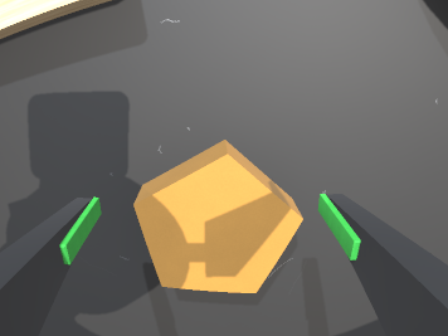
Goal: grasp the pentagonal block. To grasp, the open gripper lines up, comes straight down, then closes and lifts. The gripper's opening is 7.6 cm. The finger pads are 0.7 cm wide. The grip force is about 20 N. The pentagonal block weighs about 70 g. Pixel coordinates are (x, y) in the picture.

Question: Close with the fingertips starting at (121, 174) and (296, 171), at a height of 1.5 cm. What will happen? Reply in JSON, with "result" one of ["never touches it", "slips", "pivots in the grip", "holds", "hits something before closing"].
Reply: {"result": "slips"}
